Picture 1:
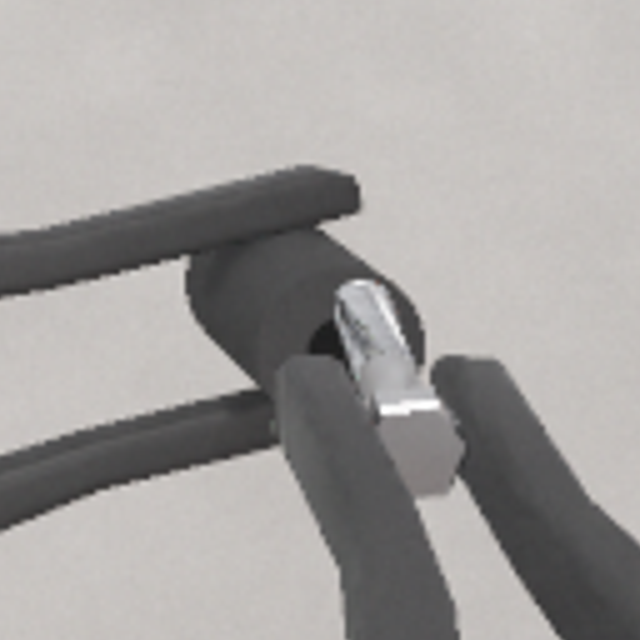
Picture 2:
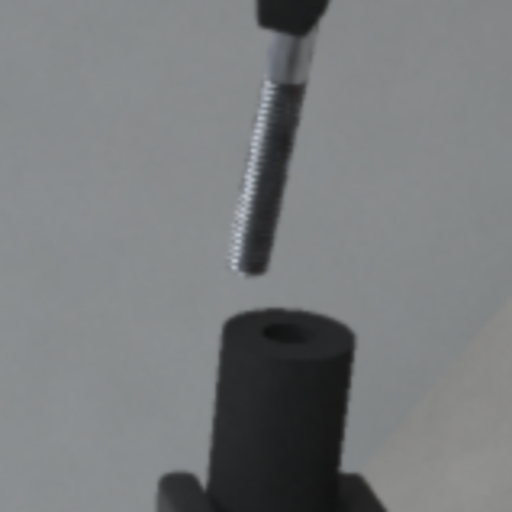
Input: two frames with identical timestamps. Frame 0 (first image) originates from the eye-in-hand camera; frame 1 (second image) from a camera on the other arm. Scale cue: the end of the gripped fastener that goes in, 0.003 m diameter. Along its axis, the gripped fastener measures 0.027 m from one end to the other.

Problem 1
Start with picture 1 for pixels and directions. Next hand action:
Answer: Swing the gripped fastener's back end 6.8° to the right and 4.9° toward the top of the picture, pivoting on its tip. Move the gripped fastener 3.3 mm toward the bottom of the picture. Then guide it straight in.
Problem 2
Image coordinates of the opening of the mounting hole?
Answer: (341, 350)
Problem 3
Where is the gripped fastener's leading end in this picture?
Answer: (361, 305)
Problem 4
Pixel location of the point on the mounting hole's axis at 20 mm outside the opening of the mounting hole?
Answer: (426, 425)
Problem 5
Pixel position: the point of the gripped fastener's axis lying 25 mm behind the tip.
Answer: (410, 443)
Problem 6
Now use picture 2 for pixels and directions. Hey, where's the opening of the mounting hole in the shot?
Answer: (288, 333)
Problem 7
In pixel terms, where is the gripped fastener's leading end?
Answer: (246, 267)
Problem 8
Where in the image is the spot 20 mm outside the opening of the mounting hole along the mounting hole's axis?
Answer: (320, 50)
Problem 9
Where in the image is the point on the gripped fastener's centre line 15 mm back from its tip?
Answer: (288, 64)
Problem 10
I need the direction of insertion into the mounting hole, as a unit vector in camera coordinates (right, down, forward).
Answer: [0.01, 0.89, 0.46]
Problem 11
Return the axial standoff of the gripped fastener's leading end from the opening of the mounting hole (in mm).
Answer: 4.7 mm
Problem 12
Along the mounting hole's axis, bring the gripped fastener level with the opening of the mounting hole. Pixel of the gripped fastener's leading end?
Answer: (240, 329)
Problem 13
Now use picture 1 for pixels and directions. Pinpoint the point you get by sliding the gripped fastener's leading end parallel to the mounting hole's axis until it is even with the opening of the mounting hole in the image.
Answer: (343, 290)
